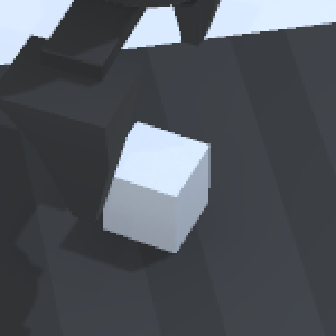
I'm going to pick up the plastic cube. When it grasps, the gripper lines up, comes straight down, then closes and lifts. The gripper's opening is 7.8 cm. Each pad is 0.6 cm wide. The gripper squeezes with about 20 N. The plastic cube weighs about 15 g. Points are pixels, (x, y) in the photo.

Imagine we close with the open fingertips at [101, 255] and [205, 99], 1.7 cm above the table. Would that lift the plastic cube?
Yes.
